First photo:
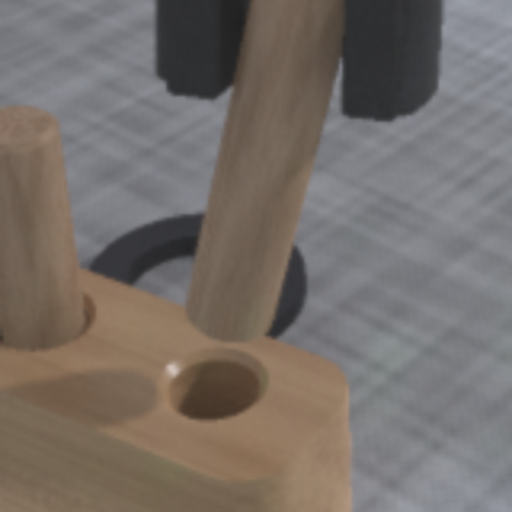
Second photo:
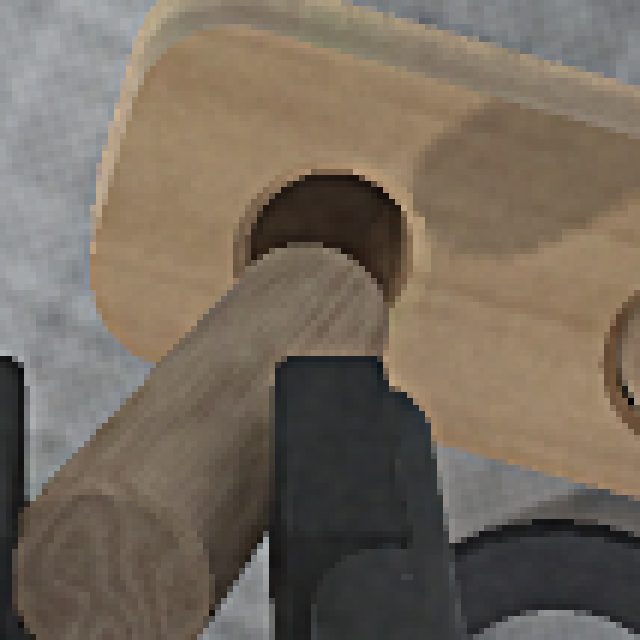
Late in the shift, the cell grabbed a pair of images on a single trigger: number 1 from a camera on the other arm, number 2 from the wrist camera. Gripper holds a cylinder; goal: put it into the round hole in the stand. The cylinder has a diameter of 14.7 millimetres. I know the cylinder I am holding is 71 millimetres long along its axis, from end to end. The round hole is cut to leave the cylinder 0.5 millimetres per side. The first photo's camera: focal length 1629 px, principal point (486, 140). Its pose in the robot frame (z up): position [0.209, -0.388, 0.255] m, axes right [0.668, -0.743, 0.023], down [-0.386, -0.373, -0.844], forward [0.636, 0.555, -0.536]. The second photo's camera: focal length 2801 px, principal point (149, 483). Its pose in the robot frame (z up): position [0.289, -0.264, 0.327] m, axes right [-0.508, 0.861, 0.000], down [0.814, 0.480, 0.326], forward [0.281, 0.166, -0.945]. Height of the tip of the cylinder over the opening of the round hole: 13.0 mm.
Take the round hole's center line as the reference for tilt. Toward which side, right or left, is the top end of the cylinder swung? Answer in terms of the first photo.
right

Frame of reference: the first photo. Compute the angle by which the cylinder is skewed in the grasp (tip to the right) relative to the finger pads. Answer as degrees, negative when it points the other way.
-14.4

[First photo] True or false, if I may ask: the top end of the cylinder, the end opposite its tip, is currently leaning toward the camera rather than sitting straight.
True
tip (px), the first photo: (228, 315)
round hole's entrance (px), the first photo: (213, 383)
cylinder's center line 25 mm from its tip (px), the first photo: (255, 202)
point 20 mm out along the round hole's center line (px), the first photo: (205, 289)
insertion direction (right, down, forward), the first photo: [-0.02, 0.84, 0.54]
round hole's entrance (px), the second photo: (331, 257)
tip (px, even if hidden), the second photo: (310, 321)
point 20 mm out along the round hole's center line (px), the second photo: (345, 315)
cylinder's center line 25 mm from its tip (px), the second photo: (250, 397)
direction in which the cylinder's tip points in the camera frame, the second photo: [0.25, -0.30, 0.92]
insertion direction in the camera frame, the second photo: [0.00, -0.33, 0.95]
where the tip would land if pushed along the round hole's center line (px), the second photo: (302, 283)
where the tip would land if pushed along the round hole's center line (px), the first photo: (233, 375)
